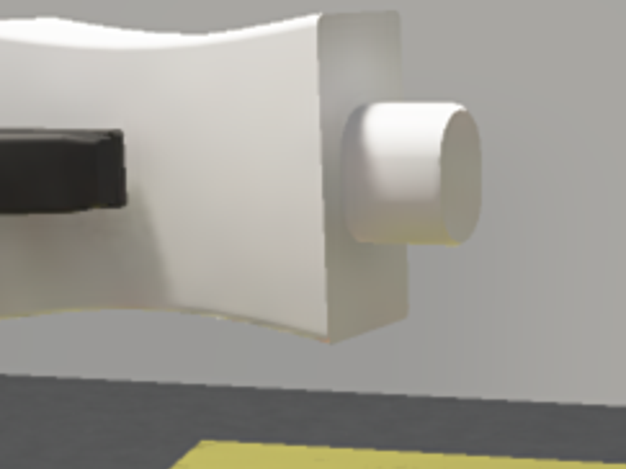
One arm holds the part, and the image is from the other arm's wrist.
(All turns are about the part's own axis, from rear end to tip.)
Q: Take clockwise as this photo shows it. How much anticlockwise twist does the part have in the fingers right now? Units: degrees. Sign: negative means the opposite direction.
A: 0
